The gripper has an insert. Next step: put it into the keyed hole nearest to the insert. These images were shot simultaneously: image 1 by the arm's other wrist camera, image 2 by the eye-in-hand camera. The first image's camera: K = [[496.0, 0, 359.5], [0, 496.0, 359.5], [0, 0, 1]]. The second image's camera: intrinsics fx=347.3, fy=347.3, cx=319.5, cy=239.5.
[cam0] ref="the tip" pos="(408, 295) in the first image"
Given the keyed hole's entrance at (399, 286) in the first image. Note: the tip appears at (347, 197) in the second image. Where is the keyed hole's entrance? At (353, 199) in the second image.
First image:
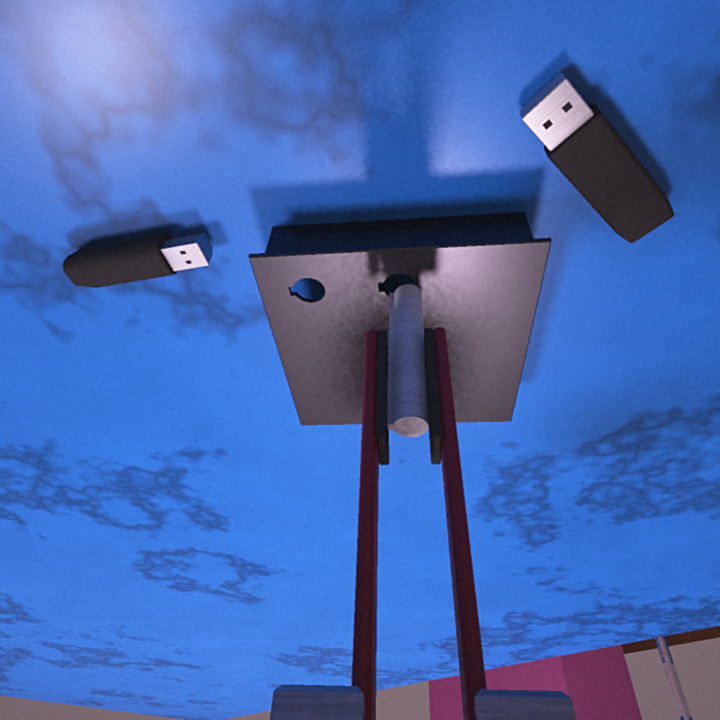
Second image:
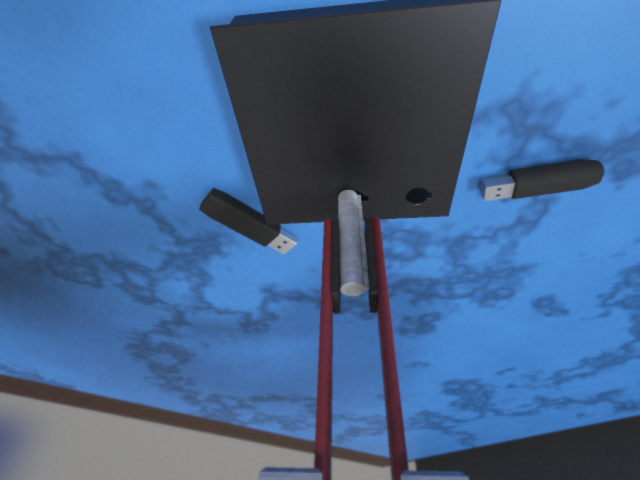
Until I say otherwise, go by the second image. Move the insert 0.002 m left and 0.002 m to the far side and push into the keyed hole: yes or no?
No. That move goes the wrong way. Shift the insert 0.002 m right and 0.002 m to the far side. Then guide it straight in.
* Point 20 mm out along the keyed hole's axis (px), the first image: (399, 335)
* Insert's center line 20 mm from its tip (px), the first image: (409, 345)
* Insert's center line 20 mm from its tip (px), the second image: (349, 232)
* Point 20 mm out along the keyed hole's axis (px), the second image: (355, 234)
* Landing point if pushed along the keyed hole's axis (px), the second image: (347, 195)
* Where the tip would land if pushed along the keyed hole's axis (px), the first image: (408, 292)
